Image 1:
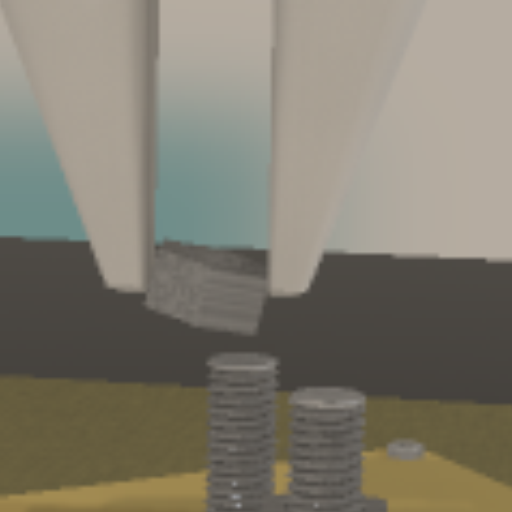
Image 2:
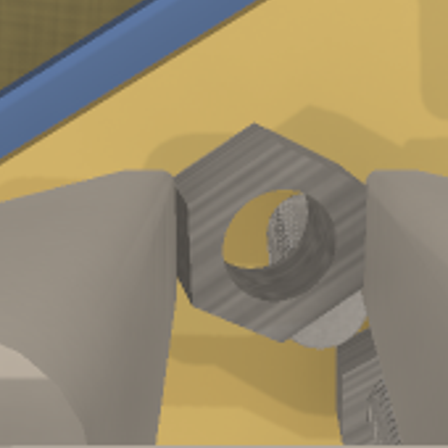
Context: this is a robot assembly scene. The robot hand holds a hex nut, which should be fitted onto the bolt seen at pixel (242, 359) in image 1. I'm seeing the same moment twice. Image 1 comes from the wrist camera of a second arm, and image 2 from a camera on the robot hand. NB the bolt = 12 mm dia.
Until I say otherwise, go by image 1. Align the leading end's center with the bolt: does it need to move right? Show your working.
Leading end at [201, 315], bolt at [242, 359]
Gap along the axis ≈ 4.7 mm
Pushed straight on, it lands at [201, 342]
Its miss has a component of 41.6 px left
Scale that way ≈ 5.97 px/mm
Offset = 41.6 / 5.97 = 7.0 mm
So: Yes

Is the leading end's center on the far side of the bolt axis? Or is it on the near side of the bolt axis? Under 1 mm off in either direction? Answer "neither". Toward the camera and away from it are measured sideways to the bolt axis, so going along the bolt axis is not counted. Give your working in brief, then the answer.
Image 1: leading end at [201, 315], bolt at [242, 359]
Image 2: leading end at [255, 217], bolt at [321, 306]
Let g be the gap along the axis, d the offset away from image 1's camera, and s the offset to the right in image 1
s ≈ -7.0 mm
In image 1 it looks 7.4 mm out along the axis: 0.98 g + 0.21 d = 7.4
In image 2 it looks -11.2 mm out along the axis: 0.4 g - 0.91 d + 0.1 s = -11.2
Solving: g = 4.6 mm, d = 13.6 mm
So: Far side

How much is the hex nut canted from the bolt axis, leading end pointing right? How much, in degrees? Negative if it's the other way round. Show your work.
Leading end at [201, 315]
10 mm back along its center line: [216, 259]
If it were straight, that would be at [202, 257]
The difference has a component of 13.9 px right
At about 5.91 px/mm, that's 13.9 / 5.91 = 2.4 mm
Its rear end leans asin(2.4 / 10) = 14° that way, so its leading end points left
So: -14
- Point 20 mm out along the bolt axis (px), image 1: [244, 238]
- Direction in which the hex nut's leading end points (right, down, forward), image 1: [-0.26, 0.94, 0.21]
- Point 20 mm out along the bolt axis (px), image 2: [335, 383]
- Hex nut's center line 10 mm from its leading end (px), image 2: [279, 245]
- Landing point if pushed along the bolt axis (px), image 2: [255, 204]

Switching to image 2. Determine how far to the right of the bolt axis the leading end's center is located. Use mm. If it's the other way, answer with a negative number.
-6.2

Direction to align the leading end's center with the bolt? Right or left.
Right
